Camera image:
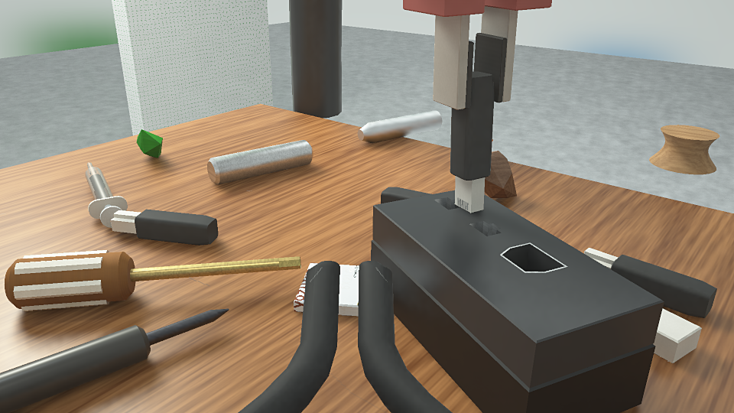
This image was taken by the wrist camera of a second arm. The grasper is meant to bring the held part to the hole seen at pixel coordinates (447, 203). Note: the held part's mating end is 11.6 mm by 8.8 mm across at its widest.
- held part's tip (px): (468, 207)
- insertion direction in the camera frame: [-0.01, 0.91, 0.40]
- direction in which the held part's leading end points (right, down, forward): [0.03, 0.93, 0.38]
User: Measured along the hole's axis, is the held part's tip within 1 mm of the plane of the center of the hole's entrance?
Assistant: yes
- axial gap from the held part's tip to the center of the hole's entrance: 0.5 mm
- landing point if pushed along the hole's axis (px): (468, 208)
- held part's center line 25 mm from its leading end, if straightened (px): (473, 152)
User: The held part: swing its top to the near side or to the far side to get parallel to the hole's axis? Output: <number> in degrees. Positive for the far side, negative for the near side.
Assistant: -1
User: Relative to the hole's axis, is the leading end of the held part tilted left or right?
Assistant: right
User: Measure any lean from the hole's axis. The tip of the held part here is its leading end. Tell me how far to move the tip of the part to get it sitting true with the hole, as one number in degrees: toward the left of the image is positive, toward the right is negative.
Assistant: 3°
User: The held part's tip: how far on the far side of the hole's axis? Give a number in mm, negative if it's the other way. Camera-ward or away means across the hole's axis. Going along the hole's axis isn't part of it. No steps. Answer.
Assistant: -3.8
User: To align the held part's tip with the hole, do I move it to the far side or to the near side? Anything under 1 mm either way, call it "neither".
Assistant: far side
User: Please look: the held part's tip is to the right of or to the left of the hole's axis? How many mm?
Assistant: 9.1 mm right
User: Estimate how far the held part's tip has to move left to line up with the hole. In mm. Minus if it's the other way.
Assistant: +9.1
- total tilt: 3°
